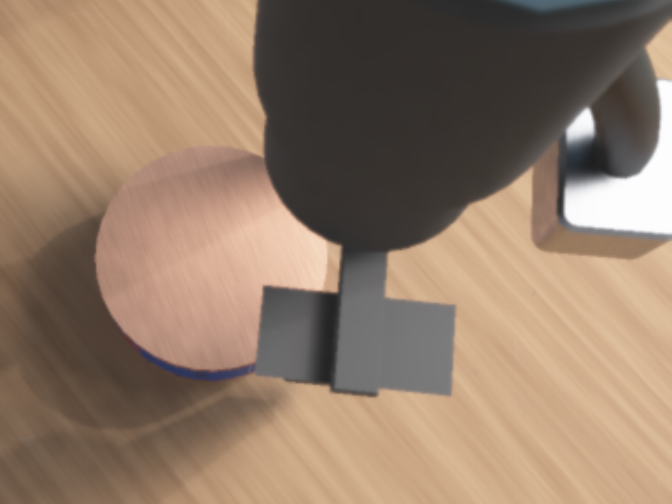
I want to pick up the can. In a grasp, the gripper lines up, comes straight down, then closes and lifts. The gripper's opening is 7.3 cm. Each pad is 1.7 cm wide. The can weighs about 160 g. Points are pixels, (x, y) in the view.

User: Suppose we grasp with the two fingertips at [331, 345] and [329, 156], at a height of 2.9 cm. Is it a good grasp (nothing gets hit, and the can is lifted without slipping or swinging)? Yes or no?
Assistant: No
